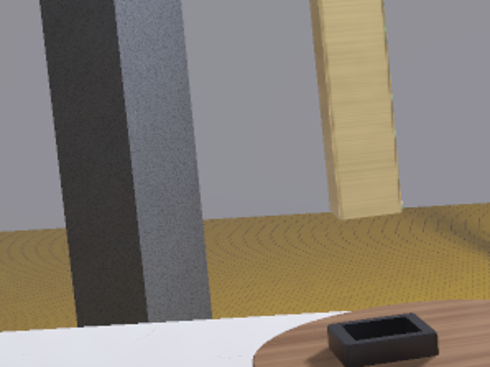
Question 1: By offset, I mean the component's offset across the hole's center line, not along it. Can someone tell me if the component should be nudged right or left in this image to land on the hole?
It should be nudged right.

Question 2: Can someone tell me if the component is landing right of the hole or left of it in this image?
It's landing left of it.

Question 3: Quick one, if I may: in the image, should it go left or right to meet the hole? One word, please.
right
